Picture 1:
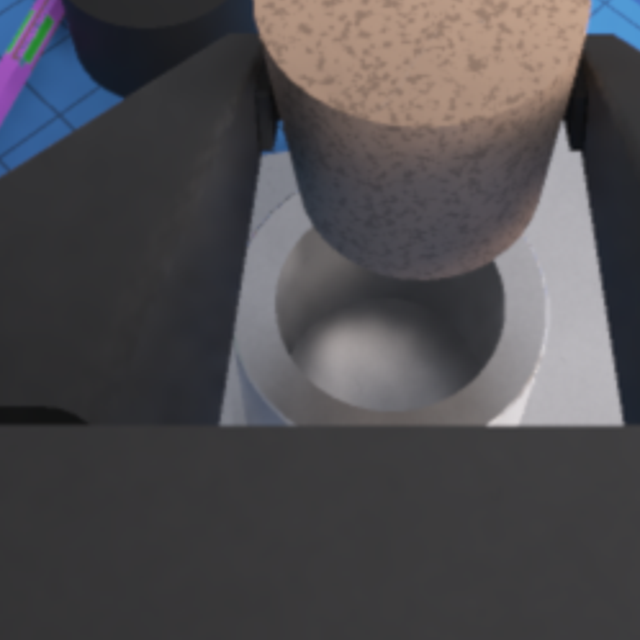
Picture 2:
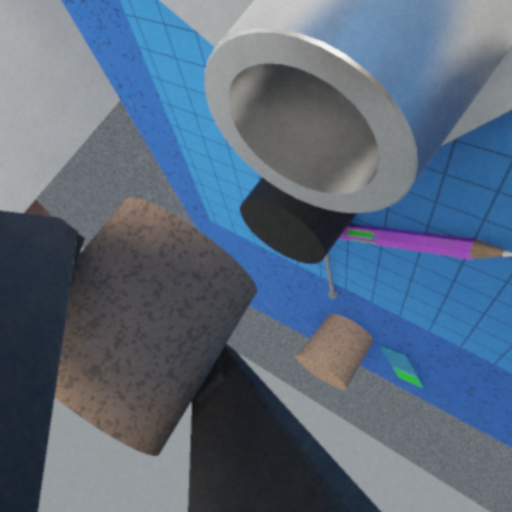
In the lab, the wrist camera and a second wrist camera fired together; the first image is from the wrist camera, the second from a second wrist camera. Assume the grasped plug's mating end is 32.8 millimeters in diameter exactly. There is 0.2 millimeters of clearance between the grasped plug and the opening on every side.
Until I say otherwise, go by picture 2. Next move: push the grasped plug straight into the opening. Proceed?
No. Swing the grasped plug's back end 2° left and 3° closer to the camera, pivoting on its leading end. Shift the grasped plug 0.0032 m right and 0.0021 m closer to the camera. Then push it straight in.
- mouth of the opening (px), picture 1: (391, 299)
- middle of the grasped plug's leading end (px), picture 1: (420, 170)
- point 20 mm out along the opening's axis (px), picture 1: (397, 233)
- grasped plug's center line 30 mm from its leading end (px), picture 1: (422, 15)
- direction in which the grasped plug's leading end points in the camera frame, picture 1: [-0.01, 0.60, 0.80]
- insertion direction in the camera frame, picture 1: [-0.06, 0.58, 0.81]
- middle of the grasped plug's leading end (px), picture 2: (188, 248)
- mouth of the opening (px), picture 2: (297, 135)
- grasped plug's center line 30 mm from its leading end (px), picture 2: (96, 377)
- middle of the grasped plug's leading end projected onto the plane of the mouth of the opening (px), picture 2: (281, 130)
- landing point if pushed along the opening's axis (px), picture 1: (407, 281)
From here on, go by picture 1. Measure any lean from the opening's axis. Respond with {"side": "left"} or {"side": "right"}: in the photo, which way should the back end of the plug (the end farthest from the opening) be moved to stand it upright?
{"side": "right"}
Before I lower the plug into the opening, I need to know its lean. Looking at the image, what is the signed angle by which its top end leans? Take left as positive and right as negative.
3°
